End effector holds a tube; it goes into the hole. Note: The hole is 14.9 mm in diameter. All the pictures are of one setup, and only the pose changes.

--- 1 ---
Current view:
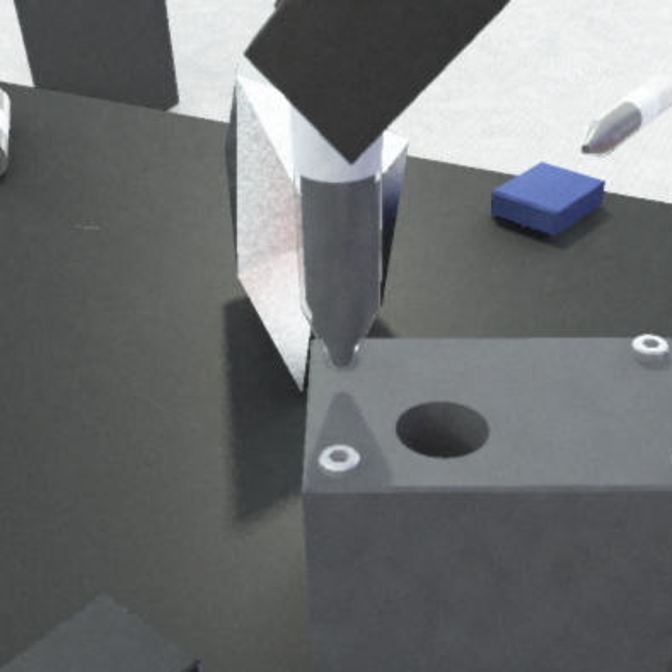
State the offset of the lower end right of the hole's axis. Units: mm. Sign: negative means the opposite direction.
-16.6

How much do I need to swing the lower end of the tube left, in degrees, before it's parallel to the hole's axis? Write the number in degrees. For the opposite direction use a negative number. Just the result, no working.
0

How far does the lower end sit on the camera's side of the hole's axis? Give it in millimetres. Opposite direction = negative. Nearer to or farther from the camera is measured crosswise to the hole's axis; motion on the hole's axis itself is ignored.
-12.6
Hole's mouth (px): (442, 428)
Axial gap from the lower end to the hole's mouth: 2.8 mm

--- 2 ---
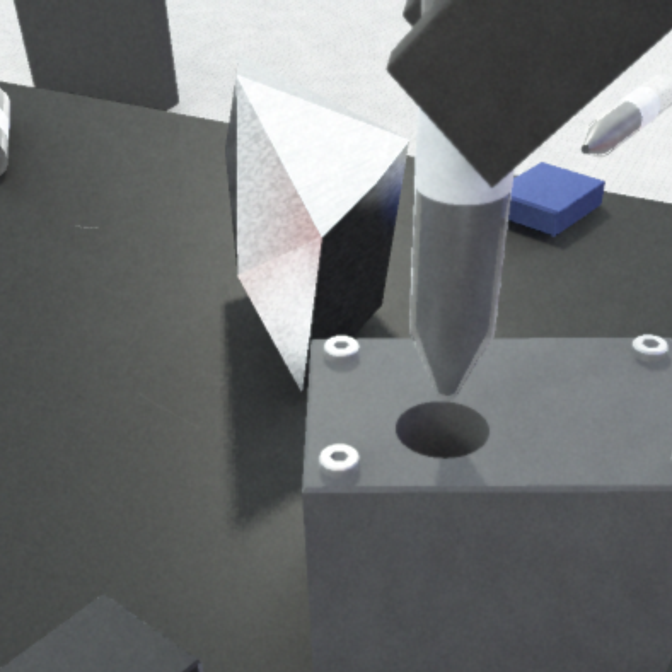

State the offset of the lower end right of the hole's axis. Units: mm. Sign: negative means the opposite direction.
0.2

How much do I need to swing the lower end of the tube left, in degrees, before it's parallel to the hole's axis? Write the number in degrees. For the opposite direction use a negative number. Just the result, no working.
0

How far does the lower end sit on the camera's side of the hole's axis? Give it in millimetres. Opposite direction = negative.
-2.7
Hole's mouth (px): (442, 428)
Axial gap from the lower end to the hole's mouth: 4.5 mm

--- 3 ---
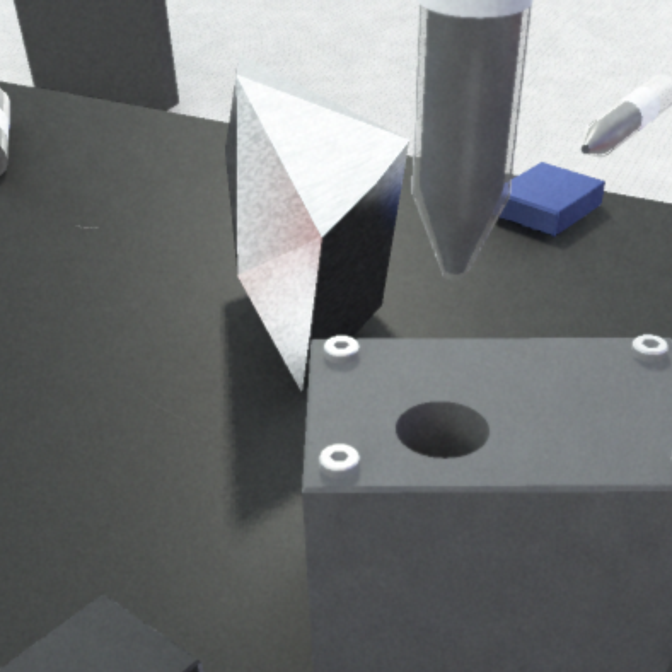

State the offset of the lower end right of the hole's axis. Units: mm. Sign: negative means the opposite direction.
0.0

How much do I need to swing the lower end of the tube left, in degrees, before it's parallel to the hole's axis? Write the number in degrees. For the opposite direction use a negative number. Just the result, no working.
0

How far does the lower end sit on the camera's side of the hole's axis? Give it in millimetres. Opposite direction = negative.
0.0
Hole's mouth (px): (442, 428)
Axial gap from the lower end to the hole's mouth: 25.8 mm

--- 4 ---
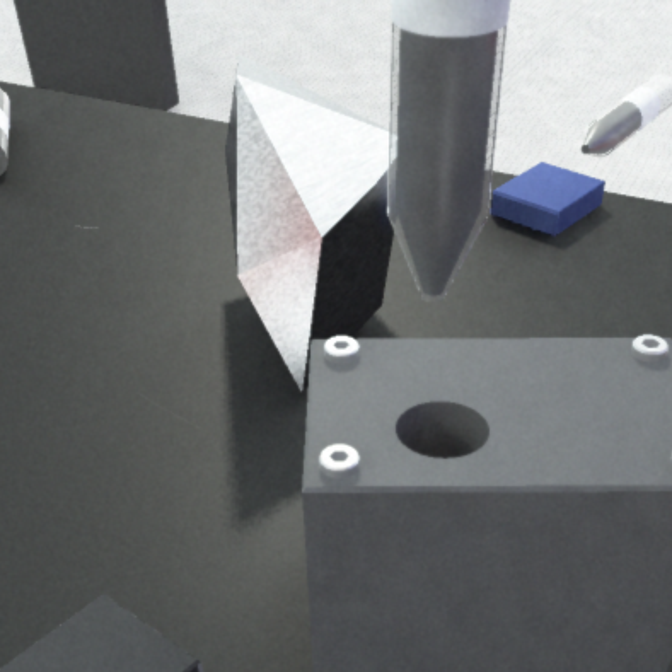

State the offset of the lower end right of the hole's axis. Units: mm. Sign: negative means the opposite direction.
-2.7

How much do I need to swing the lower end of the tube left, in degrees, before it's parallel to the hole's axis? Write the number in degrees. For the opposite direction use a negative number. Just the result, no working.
0

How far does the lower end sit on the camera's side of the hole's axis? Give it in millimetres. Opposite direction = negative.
5.2
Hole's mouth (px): (442, 428)
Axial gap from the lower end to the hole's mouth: 25.4 mm

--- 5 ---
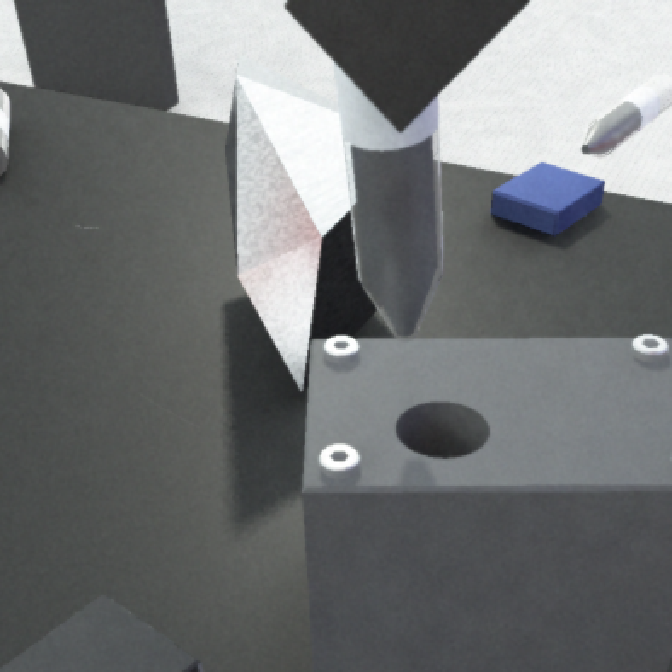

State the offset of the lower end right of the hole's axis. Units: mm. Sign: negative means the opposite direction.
-6.5

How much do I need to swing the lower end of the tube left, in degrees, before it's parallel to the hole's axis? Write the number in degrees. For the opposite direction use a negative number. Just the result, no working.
5

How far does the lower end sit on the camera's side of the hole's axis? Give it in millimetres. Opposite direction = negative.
-9.2
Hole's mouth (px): (442, 428)
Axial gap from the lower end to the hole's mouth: 10.6 mm

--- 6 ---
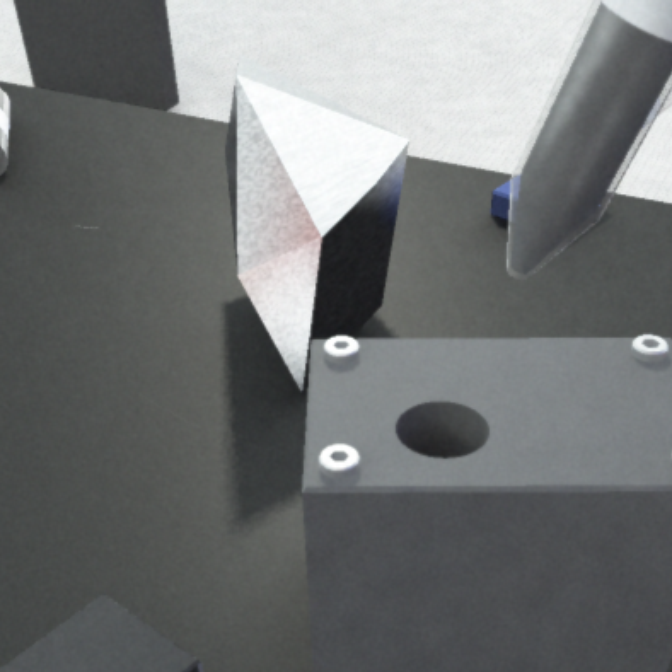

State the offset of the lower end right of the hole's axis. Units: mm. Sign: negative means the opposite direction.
8.4

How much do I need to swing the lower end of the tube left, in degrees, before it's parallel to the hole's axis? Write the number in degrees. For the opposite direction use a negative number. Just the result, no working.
-19
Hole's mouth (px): (442, 428)
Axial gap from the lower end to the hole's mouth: 26.6 mm

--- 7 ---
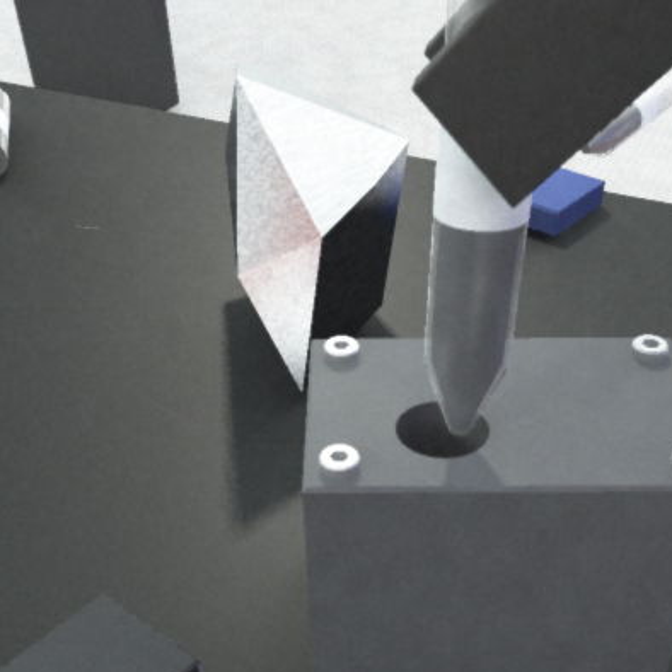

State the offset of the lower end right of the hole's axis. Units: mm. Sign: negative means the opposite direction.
2.7

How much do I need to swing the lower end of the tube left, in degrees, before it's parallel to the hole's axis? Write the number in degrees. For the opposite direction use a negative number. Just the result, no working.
0

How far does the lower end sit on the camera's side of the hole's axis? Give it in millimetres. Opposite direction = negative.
1.5
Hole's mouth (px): (442, 428)
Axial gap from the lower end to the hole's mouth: 1.0 mm
